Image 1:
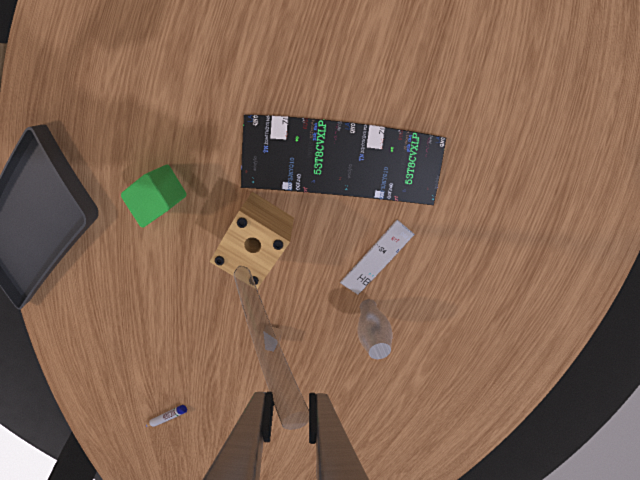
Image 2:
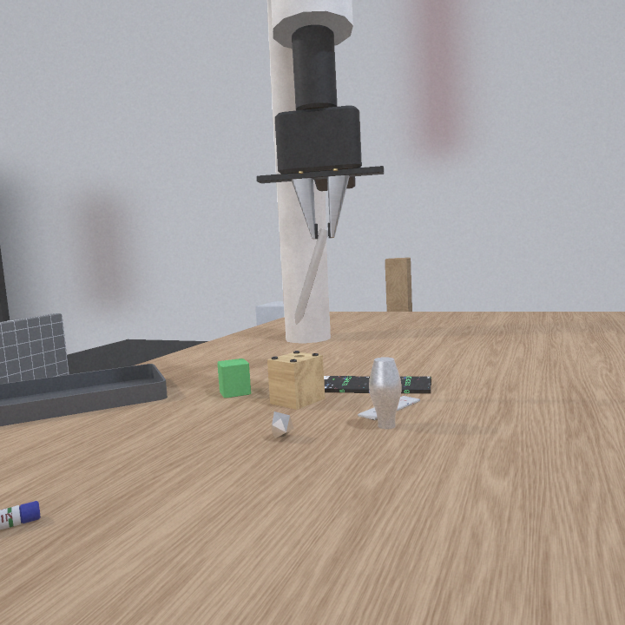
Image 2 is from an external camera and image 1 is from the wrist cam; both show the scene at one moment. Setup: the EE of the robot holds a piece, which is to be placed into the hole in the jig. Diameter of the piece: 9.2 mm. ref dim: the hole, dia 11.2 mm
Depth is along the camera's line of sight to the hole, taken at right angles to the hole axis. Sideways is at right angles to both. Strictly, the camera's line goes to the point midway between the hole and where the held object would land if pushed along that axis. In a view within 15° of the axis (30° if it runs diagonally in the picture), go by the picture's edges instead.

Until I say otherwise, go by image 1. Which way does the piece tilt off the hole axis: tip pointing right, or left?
Left

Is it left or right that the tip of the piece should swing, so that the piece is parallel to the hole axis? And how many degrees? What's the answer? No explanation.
Right, 18°

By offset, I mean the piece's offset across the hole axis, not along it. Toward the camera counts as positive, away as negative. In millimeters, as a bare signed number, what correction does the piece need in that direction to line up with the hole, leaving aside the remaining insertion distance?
-1.5

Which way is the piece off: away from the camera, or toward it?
toward

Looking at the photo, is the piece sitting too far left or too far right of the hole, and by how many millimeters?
Too far left, 2.0 mm

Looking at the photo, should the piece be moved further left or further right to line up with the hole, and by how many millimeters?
Further right, 2.0 mm

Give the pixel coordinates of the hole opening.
(252, 245)

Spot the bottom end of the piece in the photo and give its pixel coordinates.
(239, 267)

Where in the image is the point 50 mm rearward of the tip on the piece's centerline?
(258, 322)

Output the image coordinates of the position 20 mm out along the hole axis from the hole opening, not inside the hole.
(246, 259)

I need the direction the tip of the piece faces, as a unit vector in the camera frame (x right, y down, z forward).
[-0.37, -0.37, 0.85]

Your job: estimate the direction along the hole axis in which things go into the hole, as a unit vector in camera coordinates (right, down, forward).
[-0.02, -0.40, 0.92]

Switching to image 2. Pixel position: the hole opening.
(299, 356)

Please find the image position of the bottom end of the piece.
(296, 323)

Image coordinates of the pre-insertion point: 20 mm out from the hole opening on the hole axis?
(298, 337)

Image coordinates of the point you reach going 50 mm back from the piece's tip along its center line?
(310, 277)

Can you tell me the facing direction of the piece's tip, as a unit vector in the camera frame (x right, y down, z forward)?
[-0.29, 0.94, 0.17]

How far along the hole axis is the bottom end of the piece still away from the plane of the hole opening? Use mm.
33.5 mm

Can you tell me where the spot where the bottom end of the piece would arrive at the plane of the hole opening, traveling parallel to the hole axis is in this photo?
(298, 355)

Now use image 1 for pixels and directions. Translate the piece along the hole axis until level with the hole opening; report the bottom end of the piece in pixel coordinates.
(250, 242)
